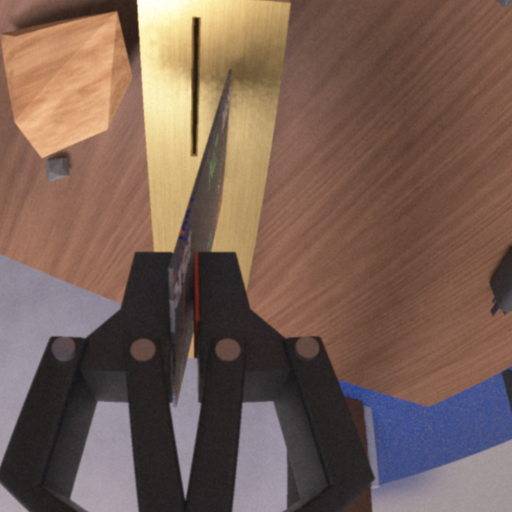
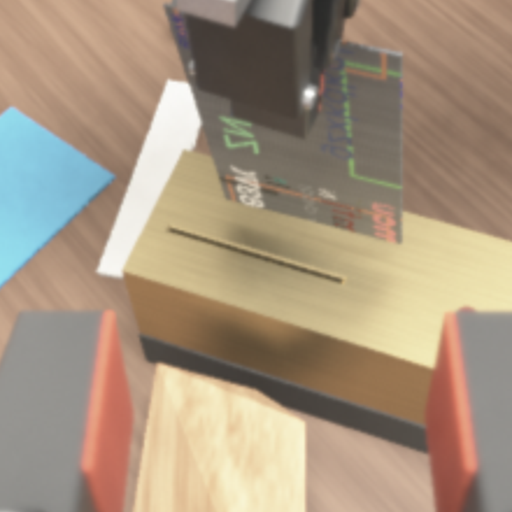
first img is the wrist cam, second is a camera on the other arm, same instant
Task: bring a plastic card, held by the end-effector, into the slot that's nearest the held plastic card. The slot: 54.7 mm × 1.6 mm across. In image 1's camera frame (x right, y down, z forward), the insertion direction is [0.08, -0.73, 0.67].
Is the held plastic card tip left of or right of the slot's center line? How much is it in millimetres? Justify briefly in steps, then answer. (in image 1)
Tip at [225, 140], slot at [195, 92]
Gap along the axis ≈ 8.4 mm
Pushed straight in, it lands at [225, 127]
Its miss has a component of 32.7 px right
Scale that way ≈ 2.82 px/mm
Offset = 32.7 / 2.82 = 11.6 mm
=> 11.6 mm right
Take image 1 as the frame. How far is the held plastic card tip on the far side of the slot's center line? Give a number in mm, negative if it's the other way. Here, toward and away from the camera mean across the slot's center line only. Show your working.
Image 1: tip at [225, 140], slot at [195, 92]
Image 2: tip at [312, 220], slot at [254, 253]
Let g be the gap along the axis, d the offset away from image 1's camera, and s the offset to the right in image 1
s ≈ 11.6 mm
In image 1 it looks 15.2 mm out along the axis: 0.48 g + 0.88 d - 0.07 s = 15.2
In image 2 it looks 8.5 mm out along the axis: 0.53 g - 0.36 d + 0.77 s = 8.5
Solving: g = 8.4 mm, d = 13.6 mm
=> 13.6
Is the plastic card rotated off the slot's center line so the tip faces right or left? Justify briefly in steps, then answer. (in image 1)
Tip at [225, 140]
50 mm back along its center line: [202, 237]
If it were straight, that would be at [223, 248]
The difference has a component of 22.4 px left
At about 3.8 px/mm, that's 22.4 / 3.8 = 5.9 mm
Its rear end leans asin(5.9 / 50) = 7° that way, so its tip points right
=> Right
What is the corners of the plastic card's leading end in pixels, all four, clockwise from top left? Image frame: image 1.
[229, 72], [231, 73], [222, 197], [220, 197]
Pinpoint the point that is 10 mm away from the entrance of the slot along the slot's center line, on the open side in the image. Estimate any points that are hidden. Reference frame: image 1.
[193, 106]
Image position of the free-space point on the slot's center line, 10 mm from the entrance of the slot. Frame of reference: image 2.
[253, 235]
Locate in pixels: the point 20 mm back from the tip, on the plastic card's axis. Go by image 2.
[306, 185]
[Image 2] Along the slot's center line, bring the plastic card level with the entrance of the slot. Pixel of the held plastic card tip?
[311, 236]
